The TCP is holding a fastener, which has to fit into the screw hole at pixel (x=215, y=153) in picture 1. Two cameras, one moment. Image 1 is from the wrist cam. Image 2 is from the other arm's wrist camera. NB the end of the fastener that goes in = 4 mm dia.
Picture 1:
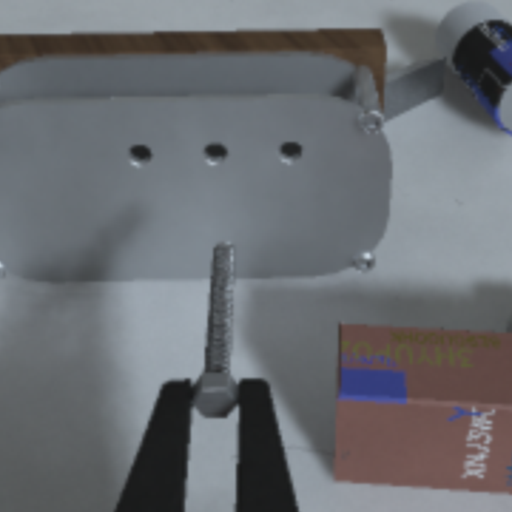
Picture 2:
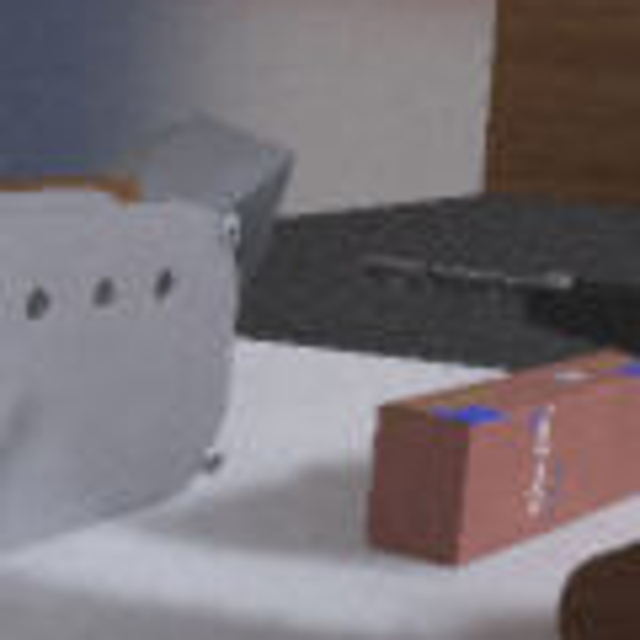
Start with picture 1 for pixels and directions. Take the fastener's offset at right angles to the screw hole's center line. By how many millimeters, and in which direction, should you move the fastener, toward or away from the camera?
10.1 mm away from the camera
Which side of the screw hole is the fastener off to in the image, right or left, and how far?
Right, 3.2 mm
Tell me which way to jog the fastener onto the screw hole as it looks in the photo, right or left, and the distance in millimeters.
Left, 3.2 millimeters
